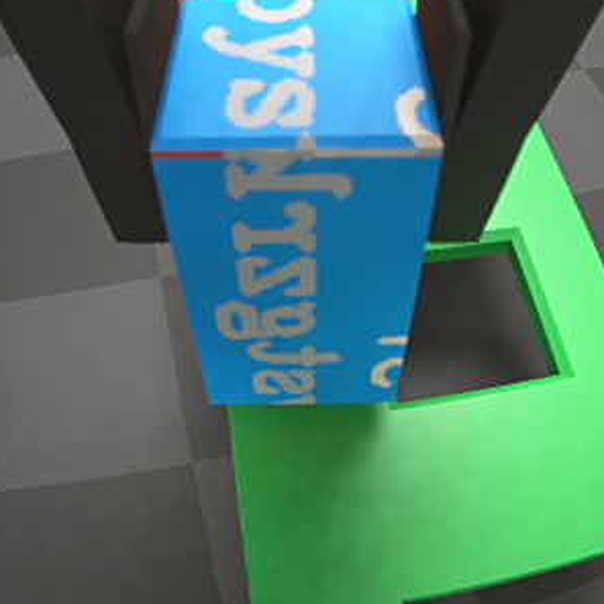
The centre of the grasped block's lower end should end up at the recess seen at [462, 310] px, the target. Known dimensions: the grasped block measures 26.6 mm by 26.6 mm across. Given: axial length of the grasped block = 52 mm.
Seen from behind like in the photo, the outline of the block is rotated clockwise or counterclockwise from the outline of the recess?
clockwise
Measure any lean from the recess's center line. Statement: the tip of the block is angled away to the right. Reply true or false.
true
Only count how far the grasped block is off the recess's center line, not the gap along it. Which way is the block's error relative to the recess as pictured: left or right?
Left
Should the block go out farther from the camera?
Yes
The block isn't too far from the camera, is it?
No, it isn't.
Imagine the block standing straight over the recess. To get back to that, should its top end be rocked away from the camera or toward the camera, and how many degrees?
Toward the camera, 2.6 degrees.
